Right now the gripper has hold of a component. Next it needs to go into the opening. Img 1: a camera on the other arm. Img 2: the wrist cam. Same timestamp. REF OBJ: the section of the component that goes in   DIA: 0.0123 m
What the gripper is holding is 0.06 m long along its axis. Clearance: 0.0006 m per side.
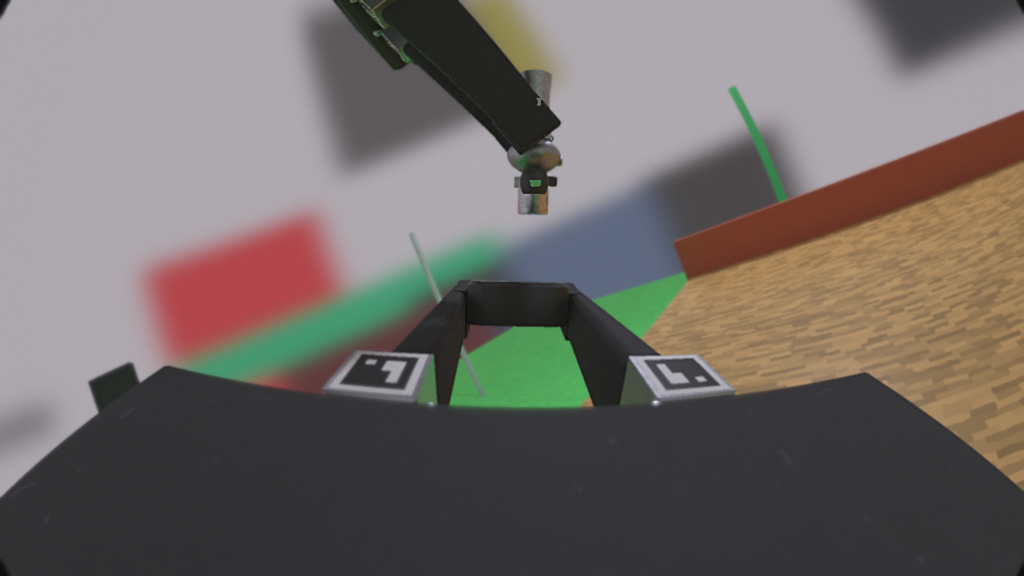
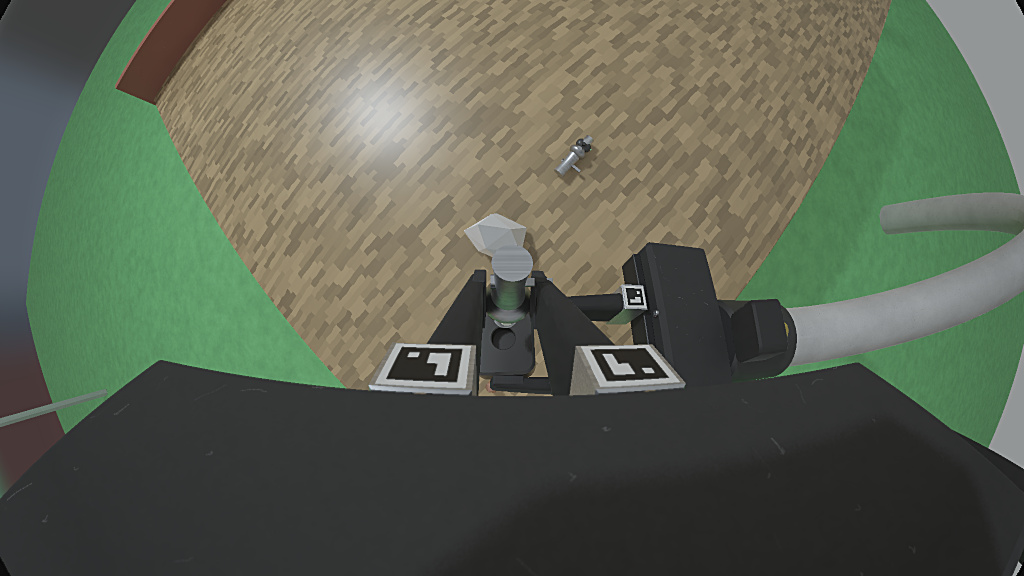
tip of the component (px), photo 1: (532, 214)
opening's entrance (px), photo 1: (522, 281)
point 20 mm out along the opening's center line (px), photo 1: (523, 232)
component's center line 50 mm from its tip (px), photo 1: (535, 96)
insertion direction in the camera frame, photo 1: [-0.03, 1.00, 0.03]
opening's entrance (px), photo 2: (503, 337)
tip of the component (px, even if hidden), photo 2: (505, 316)
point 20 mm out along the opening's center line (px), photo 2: (499, 327)
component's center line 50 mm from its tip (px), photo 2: (510, 274)
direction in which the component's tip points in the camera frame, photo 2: [-0.06, 0.39, 0.92]
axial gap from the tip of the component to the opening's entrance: 27 mm
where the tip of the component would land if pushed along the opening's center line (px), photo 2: (509, 331)
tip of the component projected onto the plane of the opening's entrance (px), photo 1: (531, 282)
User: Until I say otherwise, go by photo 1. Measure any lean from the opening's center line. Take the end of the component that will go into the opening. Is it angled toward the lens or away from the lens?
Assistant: Away from the lens
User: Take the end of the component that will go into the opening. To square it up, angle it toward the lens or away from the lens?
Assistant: Toward the lens
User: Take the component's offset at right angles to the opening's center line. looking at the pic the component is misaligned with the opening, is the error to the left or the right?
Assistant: to the right
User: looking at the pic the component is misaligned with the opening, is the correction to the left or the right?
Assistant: to the left
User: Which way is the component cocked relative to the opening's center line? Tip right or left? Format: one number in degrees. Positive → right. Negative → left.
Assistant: 0
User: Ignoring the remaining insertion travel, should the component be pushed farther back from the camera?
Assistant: Yes.
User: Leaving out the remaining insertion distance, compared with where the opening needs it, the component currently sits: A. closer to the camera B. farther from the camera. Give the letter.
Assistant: A
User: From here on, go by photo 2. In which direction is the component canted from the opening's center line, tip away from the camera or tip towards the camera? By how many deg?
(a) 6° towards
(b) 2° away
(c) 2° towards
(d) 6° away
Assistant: b
